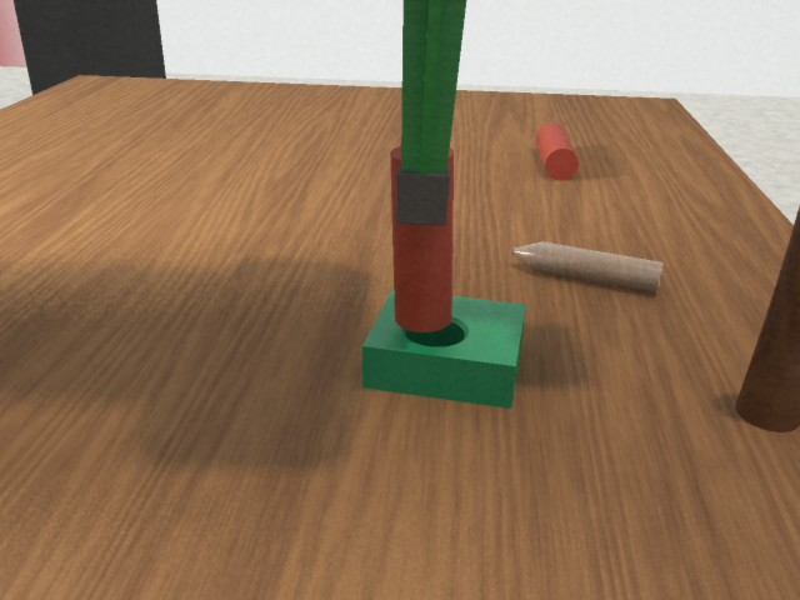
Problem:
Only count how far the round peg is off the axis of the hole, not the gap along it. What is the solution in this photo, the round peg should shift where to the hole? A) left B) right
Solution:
B
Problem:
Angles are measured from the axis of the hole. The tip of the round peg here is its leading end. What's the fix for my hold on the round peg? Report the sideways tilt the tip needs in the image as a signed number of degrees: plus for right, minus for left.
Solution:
-2°
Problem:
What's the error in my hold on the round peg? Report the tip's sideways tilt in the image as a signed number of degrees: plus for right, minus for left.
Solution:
2°
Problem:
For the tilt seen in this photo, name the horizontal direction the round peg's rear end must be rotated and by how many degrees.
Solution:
Right, 2°
